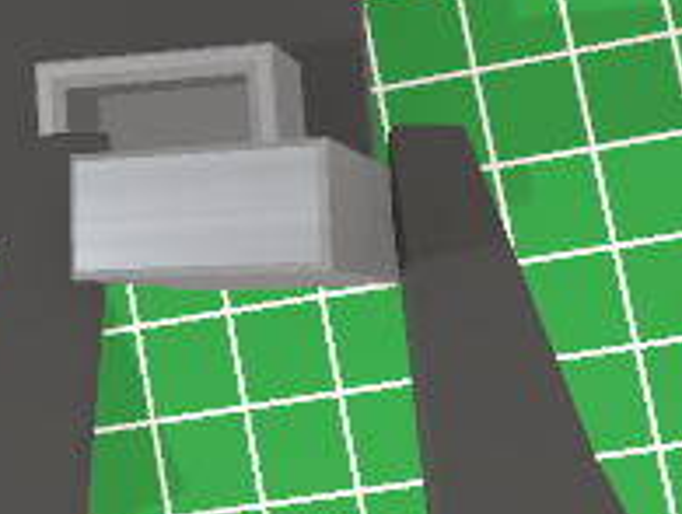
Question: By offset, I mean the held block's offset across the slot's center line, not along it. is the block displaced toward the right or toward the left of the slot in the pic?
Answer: toward the right

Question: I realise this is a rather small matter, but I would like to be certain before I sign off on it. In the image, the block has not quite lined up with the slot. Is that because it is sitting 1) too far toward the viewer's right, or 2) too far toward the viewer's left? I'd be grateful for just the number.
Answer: 1

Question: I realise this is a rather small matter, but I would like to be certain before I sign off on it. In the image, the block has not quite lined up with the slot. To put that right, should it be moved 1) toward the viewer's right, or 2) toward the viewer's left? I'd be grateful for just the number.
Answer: 2

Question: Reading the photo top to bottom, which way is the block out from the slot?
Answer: Toward the bottom

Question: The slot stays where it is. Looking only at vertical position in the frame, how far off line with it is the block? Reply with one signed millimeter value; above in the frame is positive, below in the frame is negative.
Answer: -11 mm

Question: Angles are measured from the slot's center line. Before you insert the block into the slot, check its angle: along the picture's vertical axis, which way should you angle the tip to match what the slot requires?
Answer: Up

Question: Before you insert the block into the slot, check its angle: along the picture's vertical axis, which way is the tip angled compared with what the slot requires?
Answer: Down

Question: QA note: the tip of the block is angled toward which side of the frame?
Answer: Right
